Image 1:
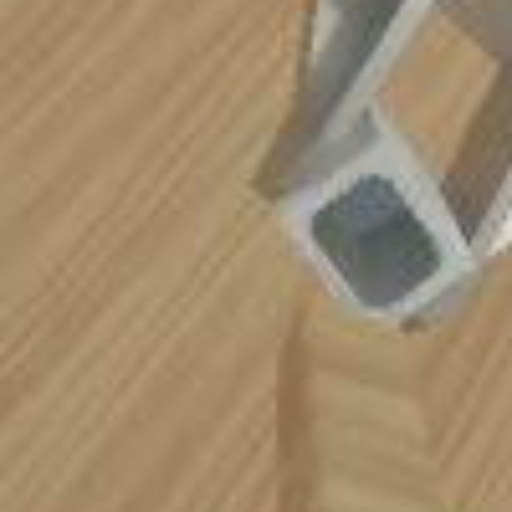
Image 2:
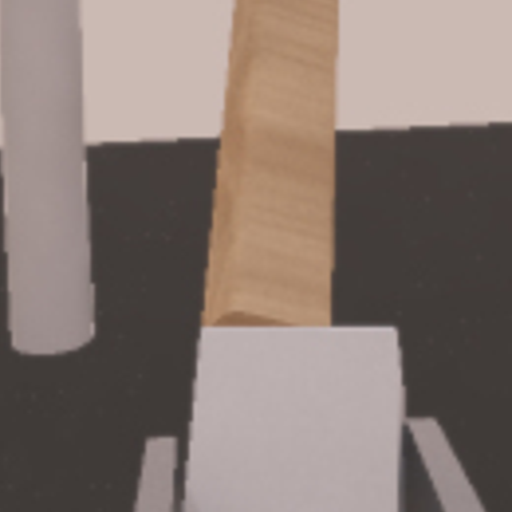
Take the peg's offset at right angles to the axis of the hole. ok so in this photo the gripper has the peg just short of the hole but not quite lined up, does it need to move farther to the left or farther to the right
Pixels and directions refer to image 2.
farther to the right
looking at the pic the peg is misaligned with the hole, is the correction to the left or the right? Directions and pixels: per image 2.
to the right
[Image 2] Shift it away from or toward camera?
Toward
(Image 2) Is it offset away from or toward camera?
Away
